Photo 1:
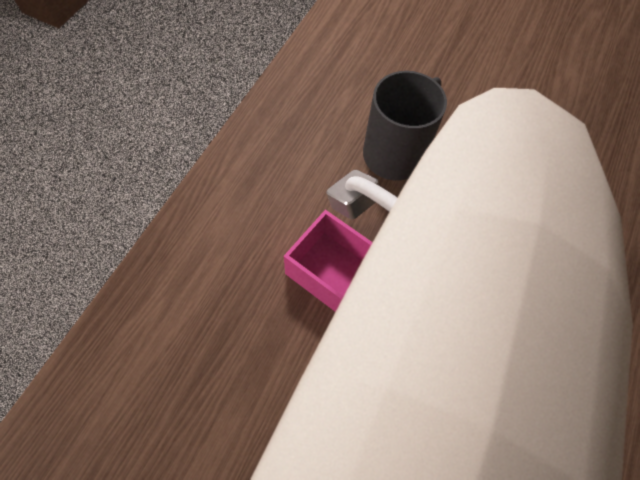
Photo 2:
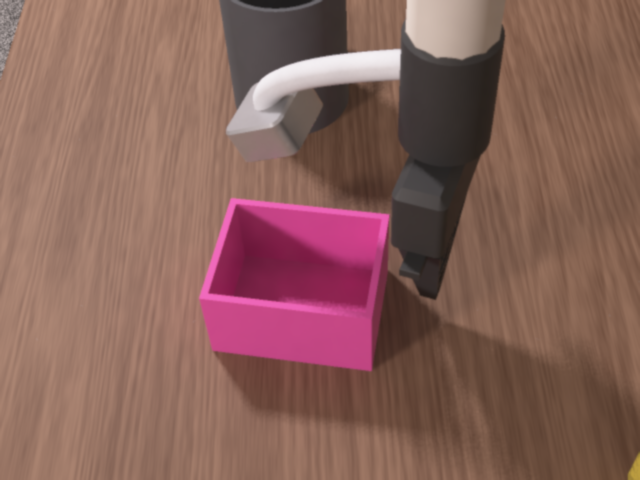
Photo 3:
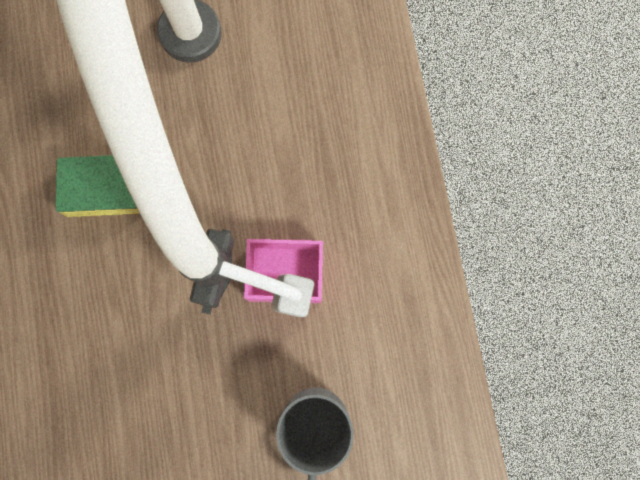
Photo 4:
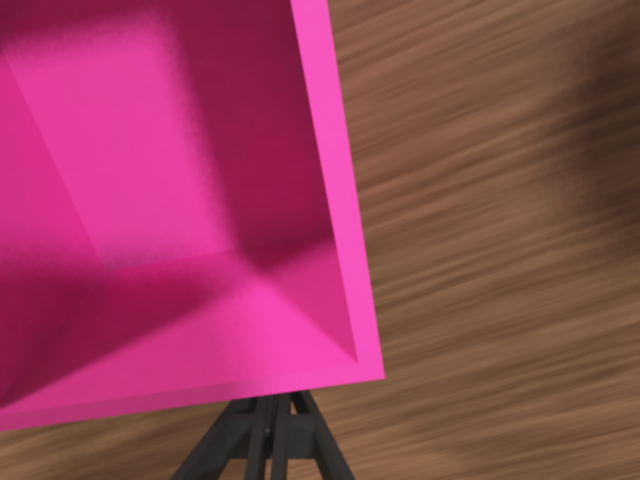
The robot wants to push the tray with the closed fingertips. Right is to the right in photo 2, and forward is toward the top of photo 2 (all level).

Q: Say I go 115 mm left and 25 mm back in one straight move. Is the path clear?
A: No.
